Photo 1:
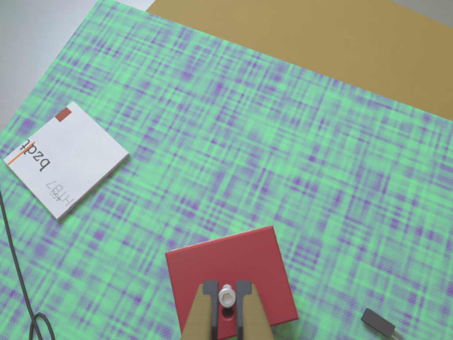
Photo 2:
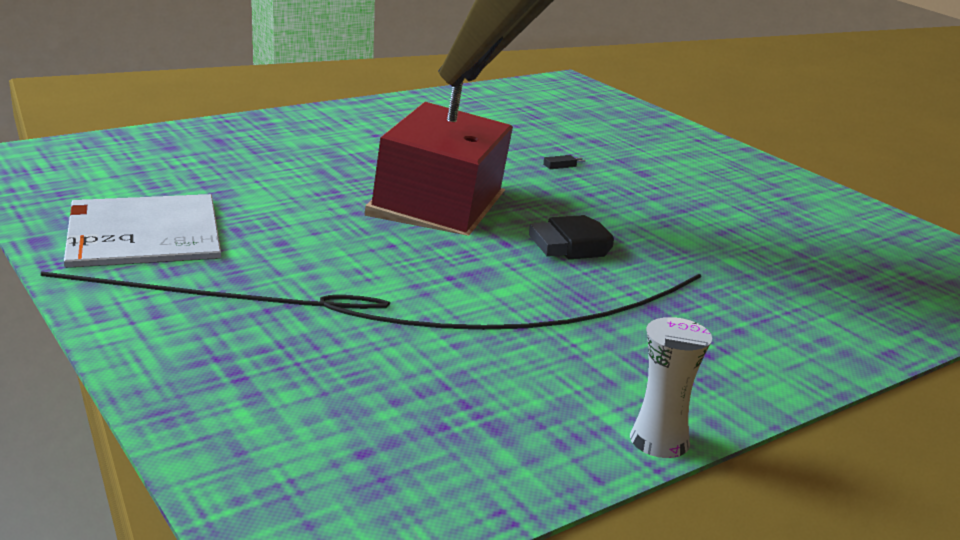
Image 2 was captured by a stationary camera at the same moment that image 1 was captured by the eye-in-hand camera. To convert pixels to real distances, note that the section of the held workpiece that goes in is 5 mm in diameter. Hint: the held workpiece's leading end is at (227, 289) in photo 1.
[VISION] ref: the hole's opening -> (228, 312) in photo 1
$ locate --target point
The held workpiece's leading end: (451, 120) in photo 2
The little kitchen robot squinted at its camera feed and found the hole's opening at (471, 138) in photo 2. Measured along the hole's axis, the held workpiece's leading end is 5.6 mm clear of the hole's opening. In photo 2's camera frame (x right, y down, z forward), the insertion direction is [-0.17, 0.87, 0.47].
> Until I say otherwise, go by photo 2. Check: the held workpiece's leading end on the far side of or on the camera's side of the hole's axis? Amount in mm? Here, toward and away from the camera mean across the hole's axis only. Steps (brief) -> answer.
Tip at (451, 120), hole at (471, 138)
Gap along the axis ≈ 5.6 mm
Pushed straight in, it lands at (450, 131)
Its miss has a component of 4.0 px away from the camera
Scale that way ≈ 0.73 px/mm
Offset = 4.0 / 0.73 = 5.5 mm
=> far side, 5.5 mm
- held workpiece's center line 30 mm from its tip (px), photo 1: (227, 296)
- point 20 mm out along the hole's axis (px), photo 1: (228, 320)
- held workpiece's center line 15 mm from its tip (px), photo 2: (456, 91)
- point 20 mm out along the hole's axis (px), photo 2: (478, 100)
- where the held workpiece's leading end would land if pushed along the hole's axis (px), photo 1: (227, 288)
